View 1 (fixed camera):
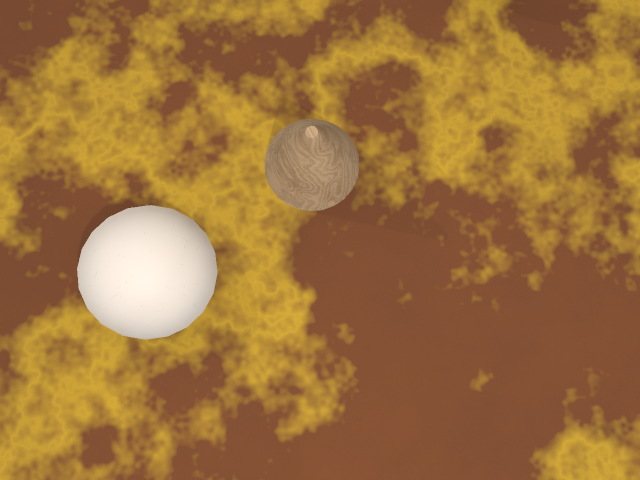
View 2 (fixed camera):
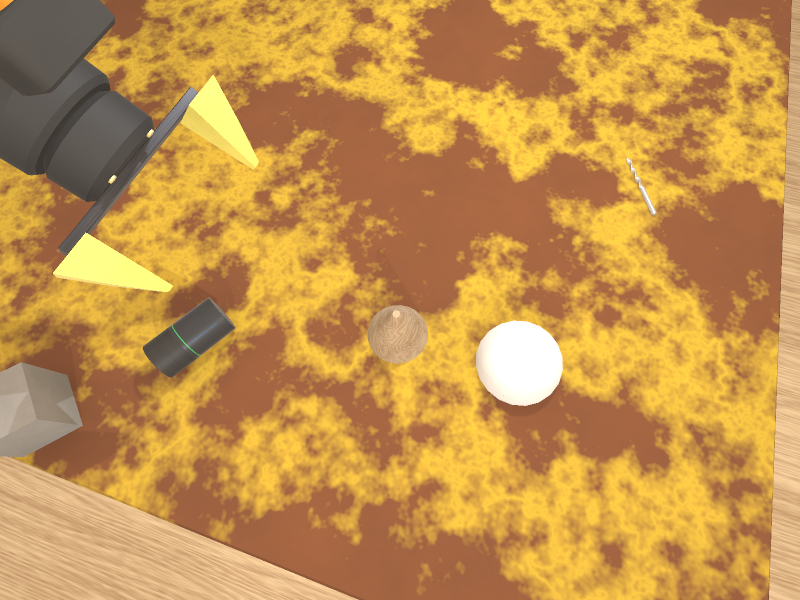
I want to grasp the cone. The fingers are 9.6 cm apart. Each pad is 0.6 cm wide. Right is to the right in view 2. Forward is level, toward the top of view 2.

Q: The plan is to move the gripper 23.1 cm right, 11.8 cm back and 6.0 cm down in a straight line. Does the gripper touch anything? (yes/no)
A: no
